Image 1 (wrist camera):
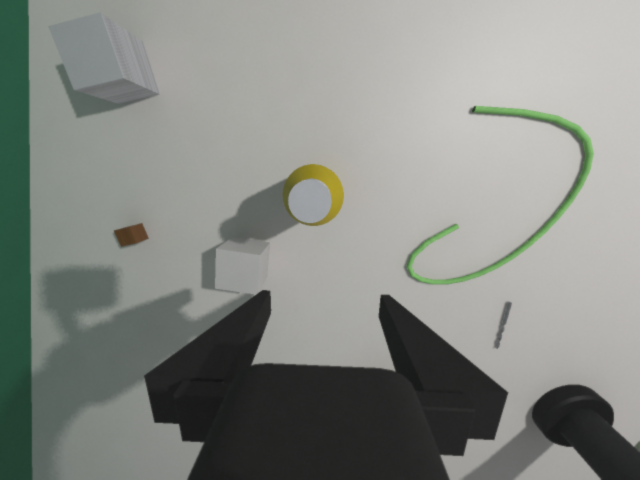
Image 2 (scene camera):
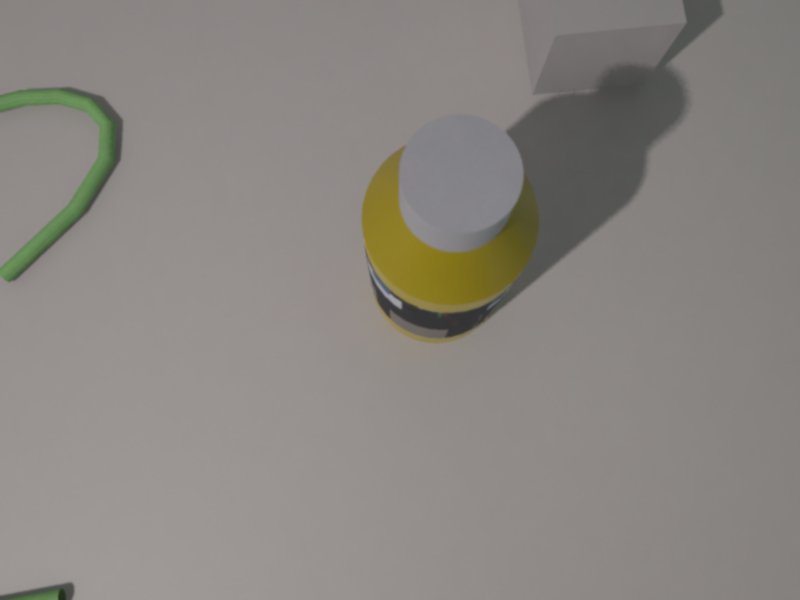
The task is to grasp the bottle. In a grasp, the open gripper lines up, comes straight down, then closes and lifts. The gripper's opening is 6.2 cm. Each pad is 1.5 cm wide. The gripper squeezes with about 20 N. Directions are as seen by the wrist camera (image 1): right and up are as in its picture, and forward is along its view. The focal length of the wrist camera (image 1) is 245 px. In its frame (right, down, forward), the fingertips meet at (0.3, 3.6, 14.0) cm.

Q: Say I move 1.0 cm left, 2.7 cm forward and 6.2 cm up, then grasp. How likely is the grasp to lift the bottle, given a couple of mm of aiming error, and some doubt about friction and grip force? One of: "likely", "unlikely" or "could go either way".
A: likely
